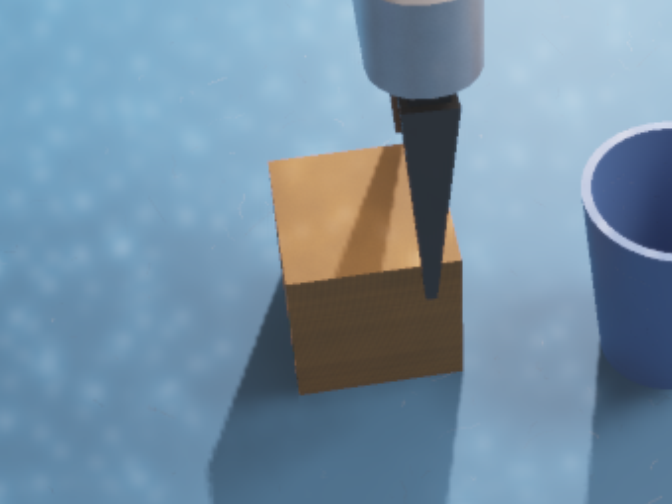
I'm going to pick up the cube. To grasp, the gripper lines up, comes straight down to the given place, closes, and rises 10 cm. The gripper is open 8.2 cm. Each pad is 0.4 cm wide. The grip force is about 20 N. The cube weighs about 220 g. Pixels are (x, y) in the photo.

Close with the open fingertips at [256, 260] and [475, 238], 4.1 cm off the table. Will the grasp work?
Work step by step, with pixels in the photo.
Way in: clear.
The fingers overlap it by 2.2 cm from their tips.
Width at the pads: 6.2 cm
Once gripped, the pads press on it head-on.
Weight: about 220 g
Center of mass: [366, 266], 0.2 cm horizontally from the middle of where it's gripped
The pads can hold that.
Answer: Yes.
